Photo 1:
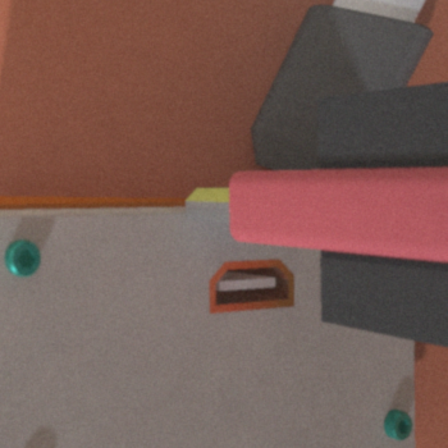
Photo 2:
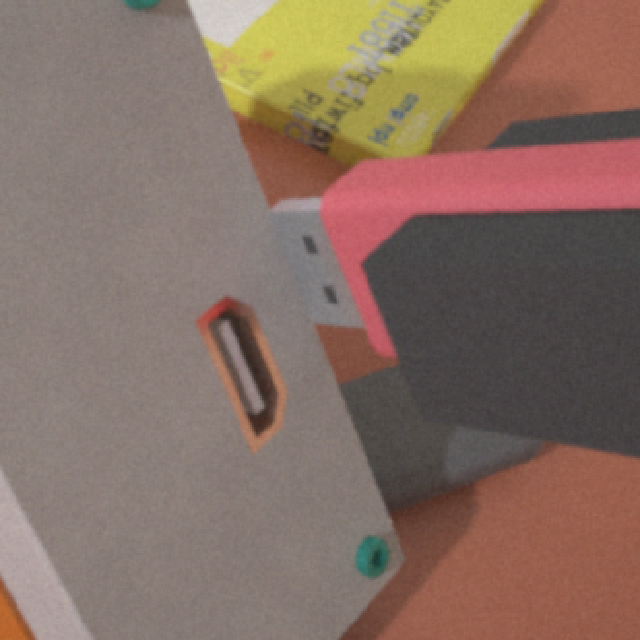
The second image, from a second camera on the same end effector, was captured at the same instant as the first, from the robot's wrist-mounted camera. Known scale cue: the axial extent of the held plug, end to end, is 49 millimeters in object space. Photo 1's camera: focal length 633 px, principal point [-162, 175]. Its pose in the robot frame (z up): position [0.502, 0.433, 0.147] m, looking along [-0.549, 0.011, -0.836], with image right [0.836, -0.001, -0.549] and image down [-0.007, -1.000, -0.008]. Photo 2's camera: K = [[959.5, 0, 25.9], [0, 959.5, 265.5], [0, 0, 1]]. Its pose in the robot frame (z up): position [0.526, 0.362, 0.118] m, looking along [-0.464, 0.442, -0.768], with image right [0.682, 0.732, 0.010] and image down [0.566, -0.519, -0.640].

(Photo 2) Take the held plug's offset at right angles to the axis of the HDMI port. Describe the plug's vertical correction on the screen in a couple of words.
Move it down

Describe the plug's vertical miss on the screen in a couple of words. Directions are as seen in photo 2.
Too far up

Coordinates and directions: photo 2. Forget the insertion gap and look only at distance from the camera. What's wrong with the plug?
Too far from the camera.

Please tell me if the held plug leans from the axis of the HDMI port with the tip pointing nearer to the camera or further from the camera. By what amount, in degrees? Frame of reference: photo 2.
Further, 1°

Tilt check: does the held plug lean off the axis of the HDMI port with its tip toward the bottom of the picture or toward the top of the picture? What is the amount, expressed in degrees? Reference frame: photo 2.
Down, 1°
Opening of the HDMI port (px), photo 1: [252, 285]
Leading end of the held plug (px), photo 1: [222, 202]
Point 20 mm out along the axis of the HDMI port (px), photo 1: [409, 310]
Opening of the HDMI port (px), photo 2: [247, 368]
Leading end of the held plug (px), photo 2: [301, 257]
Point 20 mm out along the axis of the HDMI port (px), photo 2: [415, 399]
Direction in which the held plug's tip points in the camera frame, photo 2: [-0.53, -0.03, 0.85]
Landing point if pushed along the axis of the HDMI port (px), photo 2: [299, 257]
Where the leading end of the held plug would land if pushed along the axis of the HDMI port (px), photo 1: [220, 202]

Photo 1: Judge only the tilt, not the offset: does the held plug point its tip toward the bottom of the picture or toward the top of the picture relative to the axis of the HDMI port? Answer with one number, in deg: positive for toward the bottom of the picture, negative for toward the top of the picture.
0

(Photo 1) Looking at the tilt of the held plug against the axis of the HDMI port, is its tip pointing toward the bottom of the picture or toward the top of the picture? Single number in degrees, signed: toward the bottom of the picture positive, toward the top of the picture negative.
0

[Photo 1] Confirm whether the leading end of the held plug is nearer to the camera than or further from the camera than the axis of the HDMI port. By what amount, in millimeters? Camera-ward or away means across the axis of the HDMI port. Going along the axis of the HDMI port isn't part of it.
Nearer, 7.5 mm

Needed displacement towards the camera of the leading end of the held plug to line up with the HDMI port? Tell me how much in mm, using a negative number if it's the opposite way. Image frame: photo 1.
-7.5

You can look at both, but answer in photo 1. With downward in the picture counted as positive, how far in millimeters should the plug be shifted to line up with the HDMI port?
+11.6 mm

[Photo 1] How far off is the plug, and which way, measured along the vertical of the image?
11.6 mm toward the top

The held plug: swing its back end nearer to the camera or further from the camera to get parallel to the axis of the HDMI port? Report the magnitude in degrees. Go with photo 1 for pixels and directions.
Further, 1°
